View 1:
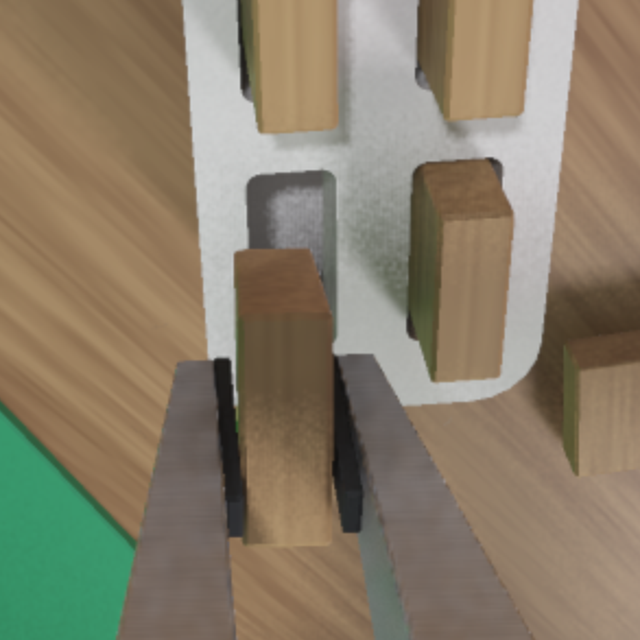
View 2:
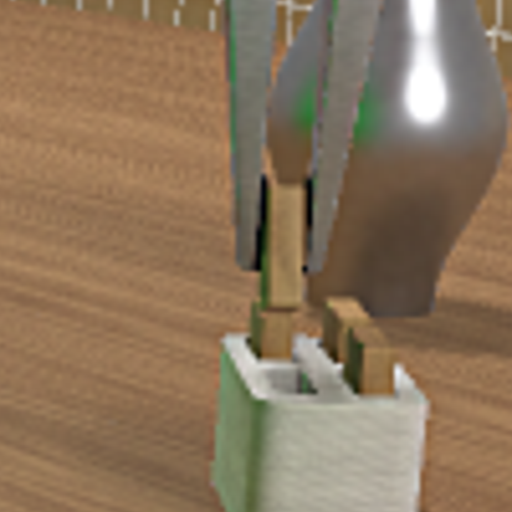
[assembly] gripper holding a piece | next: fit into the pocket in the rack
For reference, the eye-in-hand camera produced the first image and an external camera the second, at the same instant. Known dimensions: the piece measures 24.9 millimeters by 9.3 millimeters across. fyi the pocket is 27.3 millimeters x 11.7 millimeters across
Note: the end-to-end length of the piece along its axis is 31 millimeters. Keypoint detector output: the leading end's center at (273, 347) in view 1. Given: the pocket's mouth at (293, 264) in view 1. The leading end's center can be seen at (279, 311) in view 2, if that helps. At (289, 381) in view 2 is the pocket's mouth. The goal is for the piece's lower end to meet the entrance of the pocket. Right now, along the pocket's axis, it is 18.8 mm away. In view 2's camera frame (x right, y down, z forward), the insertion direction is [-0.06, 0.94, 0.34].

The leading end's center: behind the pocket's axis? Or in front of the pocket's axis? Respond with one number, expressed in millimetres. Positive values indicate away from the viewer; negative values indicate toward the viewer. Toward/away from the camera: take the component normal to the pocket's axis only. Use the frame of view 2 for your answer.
-1
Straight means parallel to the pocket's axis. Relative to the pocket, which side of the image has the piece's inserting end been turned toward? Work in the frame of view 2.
Right
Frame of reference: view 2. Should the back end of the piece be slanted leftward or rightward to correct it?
It should be slanted rightward.
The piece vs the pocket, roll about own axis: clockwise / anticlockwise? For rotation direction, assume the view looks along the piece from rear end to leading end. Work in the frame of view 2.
Clockwise
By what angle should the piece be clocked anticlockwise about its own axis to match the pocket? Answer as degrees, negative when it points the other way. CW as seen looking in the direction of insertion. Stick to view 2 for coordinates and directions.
2
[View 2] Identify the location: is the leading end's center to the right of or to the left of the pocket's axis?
Left
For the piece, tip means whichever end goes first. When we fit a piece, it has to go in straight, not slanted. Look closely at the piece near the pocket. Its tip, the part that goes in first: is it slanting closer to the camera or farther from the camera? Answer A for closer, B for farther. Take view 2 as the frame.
A
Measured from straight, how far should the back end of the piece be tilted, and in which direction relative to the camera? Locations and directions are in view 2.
17°, toward the camera
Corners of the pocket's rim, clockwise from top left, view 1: (244, 175), (336, 168), (337, 346), (253, 352)
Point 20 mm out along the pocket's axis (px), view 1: (307, 347)
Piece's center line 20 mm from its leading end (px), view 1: (281, 399)
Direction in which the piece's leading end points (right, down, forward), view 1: [0.02, -0.32, 0.95]
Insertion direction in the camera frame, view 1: [-0.03, -0.59, 0.81]
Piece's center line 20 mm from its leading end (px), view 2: (280, 235)
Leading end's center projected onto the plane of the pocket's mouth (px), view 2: (274, 380)
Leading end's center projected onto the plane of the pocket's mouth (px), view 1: (262, 270)
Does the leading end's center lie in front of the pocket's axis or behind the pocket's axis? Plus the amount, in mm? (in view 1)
0 mm
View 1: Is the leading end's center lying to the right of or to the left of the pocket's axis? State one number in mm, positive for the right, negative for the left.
-4
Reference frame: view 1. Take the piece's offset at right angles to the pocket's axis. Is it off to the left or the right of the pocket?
left
